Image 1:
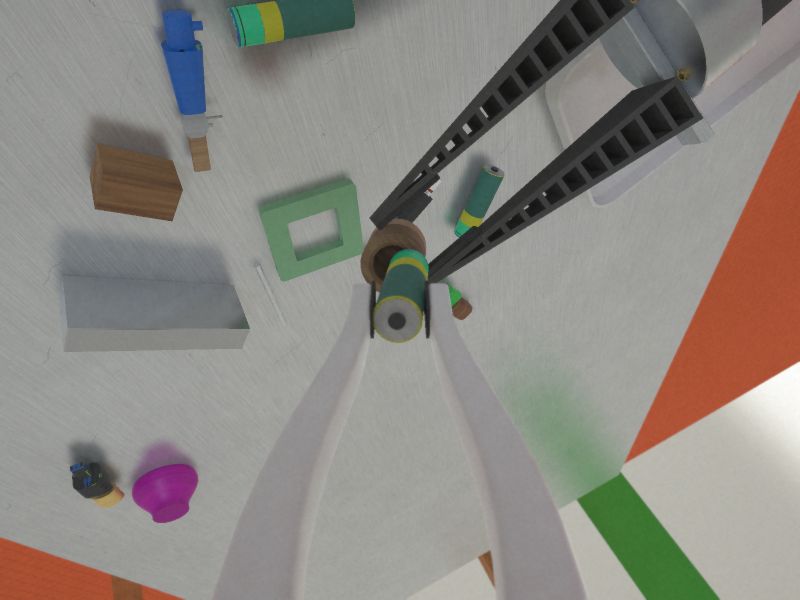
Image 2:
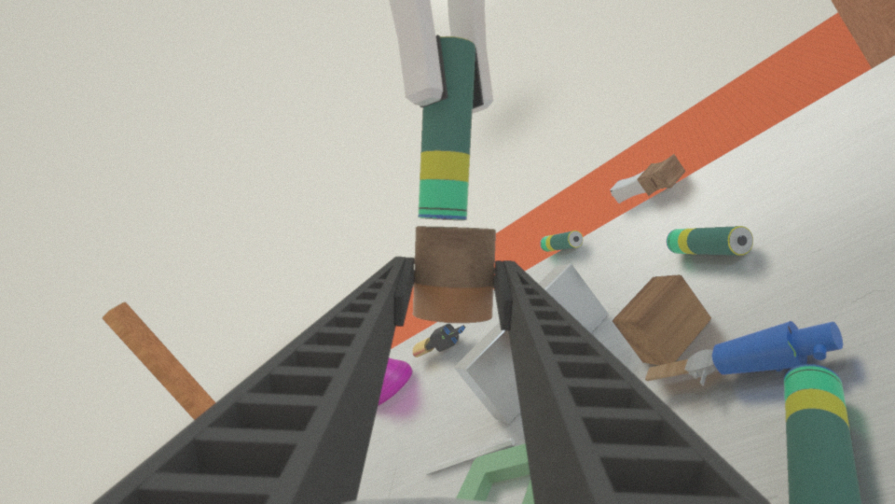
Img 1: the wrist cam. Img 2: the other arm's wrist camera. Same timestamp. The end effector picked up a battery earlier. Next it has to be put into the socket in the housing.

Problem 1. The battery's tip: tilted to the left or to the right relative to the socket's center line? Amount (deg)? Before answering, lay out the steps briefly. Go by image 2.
Tip at (442, 219)
50 mm back along its center line: (450, 44)
If it were straight, that would be at (448, 43)
The difference has a component of 1.8 px to the right
At about 3.51 px/mm, that's 1.8 / 3.51 = 0.5 mm
Its back end leans asin(0.5 / 50) = 1° that way, so its tip points to the left
Final answer: Left, 1 degree
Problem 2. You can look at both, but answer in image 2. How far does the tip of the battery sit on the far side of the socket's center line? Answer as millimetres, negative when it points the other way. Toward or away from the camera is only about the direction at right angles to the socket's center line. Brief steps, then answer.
Image 2: tip at (442, 219), socket at (455, 227)
Image 1: tip at (409, 267), socket at (392, 265)
Let g be the gap along the axis, d the offset away from image 2's camera, and s the offset to the right in image 2
s ≈ -4.1 mm
In image 2 it looks 2.1 mm out along the axis: 1.0 g + 0.02 d = 2.1
In image 1 it looks -0.9 mm out along the axis: 0.3 g + 0.78 d - 0.55 s = -0.9
Solving: g = 2.2 mm, d = -4.9 mm
Final answer: -4.9
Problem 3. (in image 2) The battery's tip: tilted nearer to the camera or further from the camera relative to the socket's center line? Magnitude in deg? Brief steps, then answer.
If it were straight, the battery would be seen about 90° from end-on
It's seen about 91° from end-on
Its back end leans 91 - 90 = 1° further from the camera, so its tip points nearer to the camera
Final answer: Nearer, 1 degree
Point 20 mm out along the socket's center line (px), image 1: (387, 282)
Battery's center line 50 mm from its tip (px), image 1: (397, 320)
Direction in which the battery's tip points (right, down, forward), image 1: [0.08, -0.35, 0.93]
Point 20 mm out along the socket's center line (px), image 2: (458, 159)
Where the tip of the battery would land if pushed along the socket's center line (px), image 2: (442, 227)
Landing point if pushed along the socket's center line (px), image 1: (409, 265)
